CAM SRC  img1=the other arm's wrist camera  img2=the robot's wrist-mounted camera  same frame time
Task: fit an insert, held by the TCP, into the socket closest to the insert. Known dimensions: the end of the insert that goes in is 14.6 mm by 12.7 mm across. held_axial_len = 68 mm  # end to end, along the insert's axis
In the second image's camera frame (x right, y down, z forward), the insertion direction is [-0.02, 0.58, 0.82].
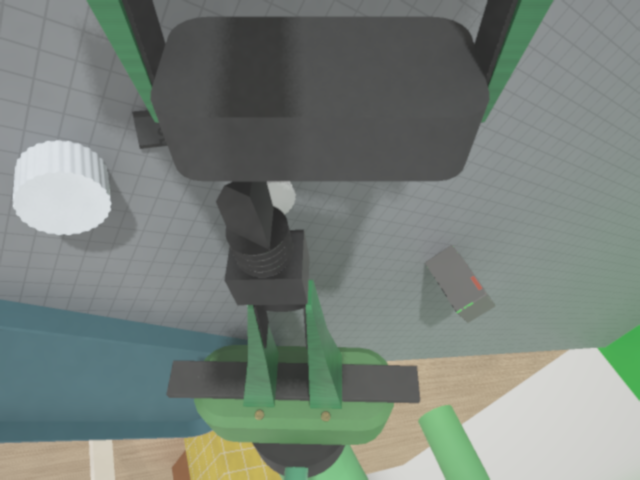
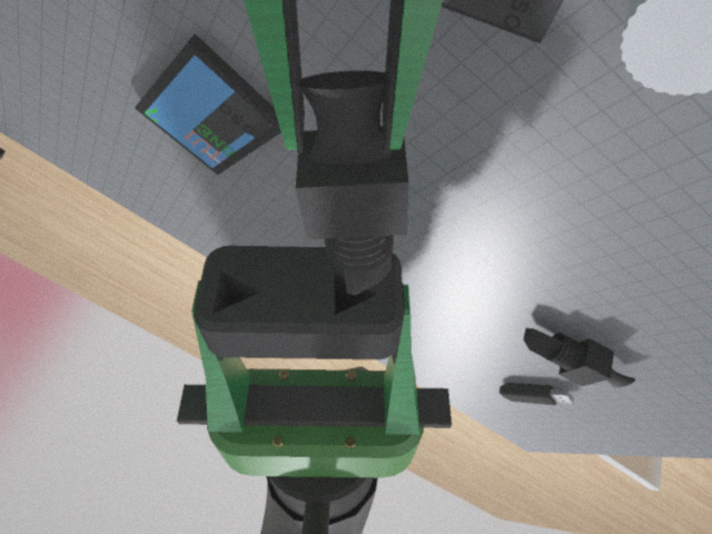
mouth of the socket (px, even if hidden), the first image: (254, 146)

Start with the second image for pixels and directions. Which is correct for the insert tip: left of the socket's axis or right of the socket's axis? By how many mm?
right, 4.2 mm

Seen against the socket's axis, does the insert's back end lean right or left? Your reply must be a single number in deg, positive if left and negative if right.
5

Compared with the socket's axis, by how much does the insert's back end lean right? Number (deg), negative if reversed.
-5
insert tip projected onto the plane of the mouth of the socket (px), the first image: (235, 154)
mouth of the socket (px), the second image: (348, 294)

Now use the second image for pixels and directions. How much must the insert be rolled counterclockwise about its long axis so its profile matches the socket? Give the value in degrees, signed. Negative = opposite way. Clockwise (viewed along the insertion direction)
-1
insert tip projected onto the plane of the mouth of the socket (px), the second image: (361, 301)
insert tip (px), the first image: (242, 184)

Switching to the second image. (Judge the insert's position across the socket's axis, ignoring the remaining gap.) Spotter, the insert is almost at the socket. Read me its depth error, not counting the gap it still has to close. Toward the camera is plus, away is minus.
+2.7 mm
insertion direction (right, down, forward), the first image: [0.00, -0.56, -0.83]
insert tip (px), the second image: (362, 283)
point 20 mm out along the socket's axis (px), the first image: (263, 200)
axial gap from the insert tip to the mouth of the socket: 10.4 mm
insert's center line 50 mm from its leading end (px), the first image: (274, 281)
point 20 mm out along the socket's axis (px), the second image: (349, 255)
